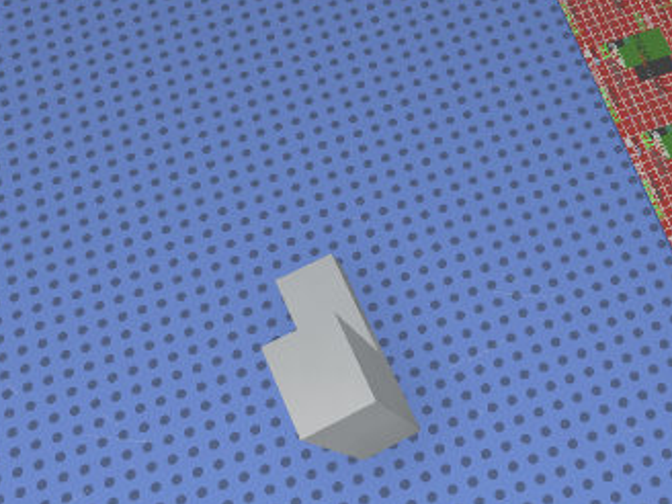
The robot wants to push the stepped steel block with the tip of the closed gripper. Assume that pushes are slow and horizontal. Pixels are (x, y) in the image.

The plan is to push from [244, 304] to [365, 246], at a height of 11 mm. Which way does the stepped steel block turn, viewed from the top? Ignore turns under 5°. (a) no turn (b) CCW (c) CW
c
